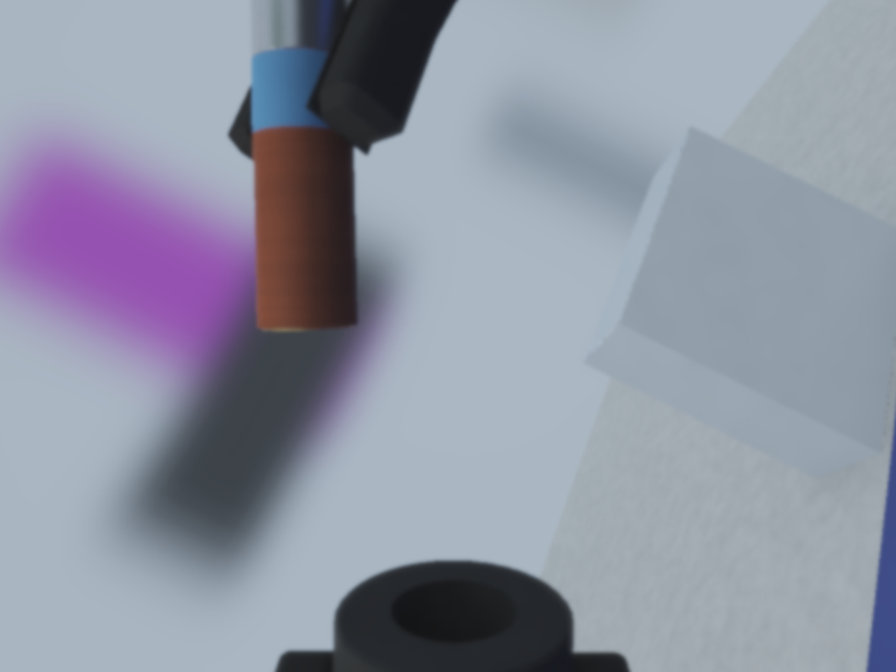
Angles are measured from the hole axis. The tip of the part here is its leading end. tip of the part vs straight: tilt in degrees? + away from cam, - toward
-3°

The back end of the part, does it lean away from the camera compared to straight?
Yes

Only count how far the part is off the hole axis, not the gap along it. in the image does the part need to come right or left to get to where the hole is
right

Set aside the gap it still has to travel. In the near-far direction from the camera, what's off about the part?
It's too far from the camera.
